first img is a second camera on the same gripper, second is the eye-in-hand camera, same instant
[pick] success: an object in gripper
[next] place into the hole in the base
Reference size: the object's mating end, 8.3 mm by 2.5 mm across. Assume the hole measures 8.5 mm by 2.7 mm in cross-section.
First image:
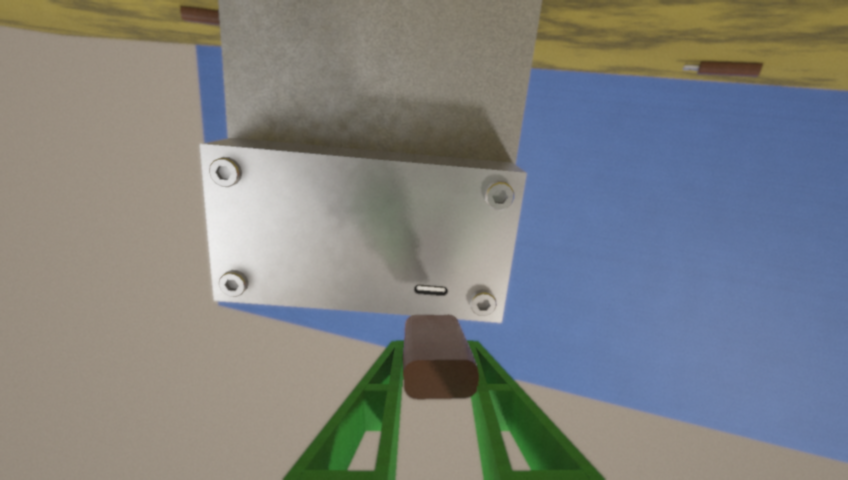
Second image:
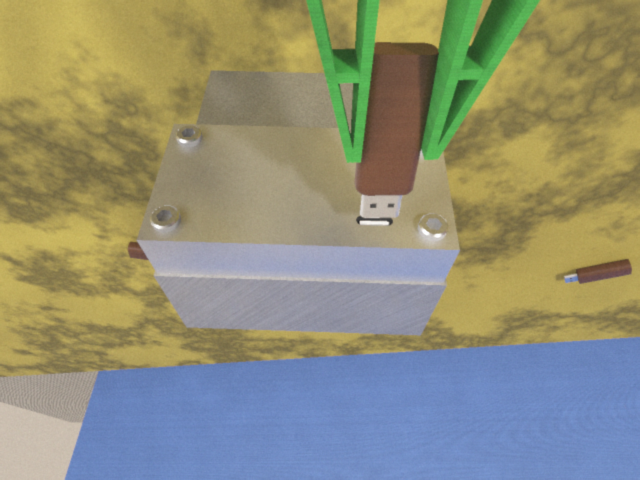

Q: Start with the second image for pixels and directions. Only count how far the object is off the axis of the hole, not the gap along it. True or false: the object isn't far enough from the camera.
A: True
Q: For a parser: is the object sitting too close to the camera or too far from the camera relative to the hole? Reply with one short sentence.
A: It is too close to the camera.
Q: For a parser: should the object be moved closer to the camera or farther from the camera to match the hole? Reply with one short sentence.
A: It should be moved farther from the camera.
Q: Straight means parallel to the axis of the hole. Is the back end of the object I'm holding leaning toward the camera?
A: No.
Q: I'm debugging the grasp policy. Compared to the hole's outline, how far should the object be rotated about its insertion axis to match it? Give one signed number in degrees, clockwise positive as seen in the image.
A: 5°
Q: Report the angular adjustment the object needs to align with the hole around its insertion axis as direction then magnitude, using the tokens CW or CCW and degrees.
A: CW 5
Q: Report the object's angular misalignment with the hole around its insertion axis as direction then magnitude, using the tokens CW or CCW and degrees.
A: CCW 5
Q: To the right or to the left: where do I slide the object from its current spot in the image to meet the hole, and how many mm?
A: To the left, 0.8 mm
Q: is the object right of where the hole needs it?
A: yes
